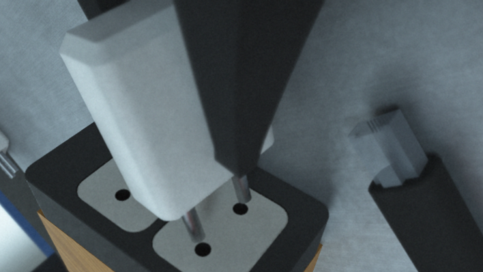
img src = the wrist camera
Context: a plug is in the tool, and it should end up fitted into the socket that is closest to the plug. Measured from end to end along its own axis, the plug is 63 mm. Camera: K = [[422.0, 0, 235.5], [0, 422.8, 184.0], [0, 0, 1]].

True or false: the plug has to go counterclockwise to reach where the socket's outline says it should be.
True.

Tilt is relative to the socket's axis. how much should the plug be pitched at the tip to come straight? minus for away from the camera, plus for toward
-8°

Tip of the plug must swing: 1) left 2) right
1
